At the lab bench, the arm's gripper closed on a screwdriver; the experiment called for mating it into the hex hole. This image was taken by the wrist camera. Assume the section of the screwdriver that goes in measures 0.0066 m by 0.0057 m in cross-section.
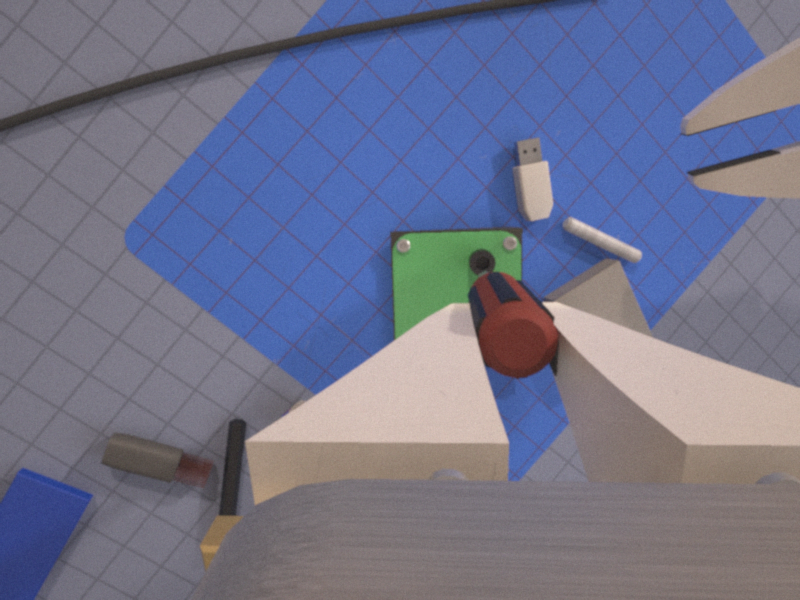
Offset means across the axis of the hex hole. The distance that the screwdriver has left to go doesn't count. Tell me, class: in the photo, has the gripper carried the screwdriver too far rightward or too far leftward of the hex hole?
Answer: It has carried it too far leftward.
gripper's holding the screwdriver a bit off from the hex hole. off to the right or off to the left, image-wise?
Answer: to the left
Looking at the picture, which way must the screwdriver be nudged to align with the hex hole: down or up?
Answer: Up
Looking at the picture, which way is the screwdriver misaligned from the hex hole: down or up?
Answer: Down
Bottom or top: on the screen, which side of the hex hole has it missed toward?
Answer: bottom
